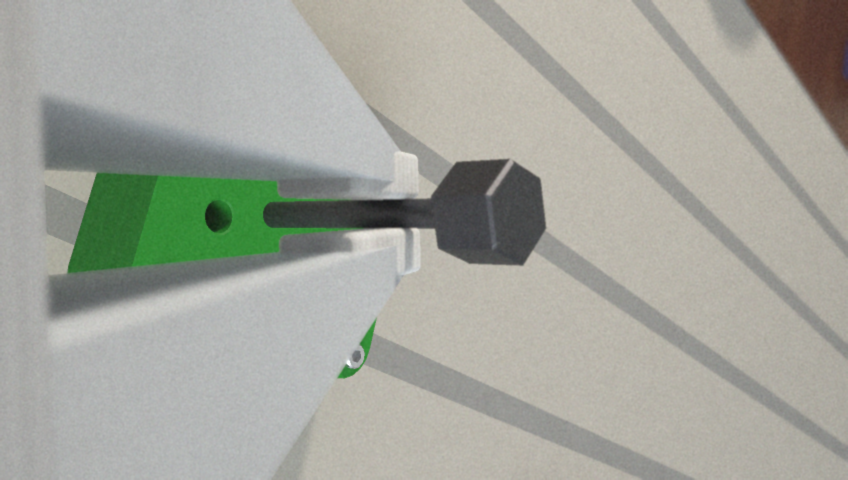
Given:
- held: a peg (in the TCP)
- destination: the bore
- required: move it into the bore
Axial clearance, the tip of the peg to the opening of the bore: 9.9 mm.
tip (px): (273, 214)
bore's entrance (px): (219, 216)
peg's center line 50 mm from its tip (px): (495, 212)
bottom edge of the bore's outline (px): (220, 233)
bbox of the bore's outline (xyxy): [206, 199, 233, 233]
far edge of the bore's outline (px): (233, 216)
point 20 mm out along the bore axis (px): (291, 214)
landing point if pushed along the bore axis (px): (238, 215)
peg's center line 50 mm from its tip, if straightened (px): (494, 208)
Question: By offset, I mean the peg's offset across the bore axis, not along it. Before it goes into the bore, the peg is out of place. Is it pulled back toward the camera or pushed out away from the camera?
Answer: Pushed out
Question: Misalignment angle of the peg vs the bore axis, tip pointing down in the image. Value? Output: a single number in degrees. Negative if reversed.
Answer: -0.7
